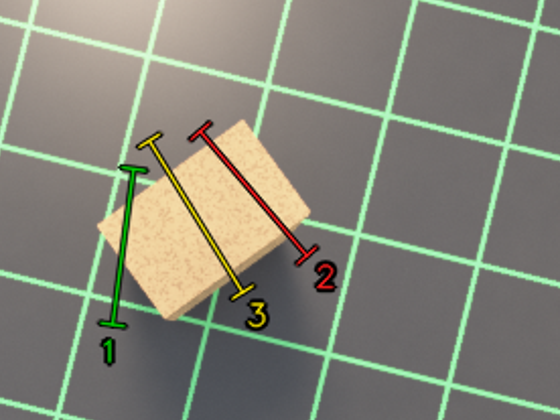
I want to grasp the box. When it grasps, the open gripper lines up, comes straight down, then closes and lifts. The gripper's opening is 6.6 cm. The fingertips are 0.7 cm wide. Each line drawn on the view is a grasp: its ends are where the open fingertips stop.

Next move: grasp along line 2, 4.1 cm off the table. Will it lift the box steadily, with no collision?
Yes.
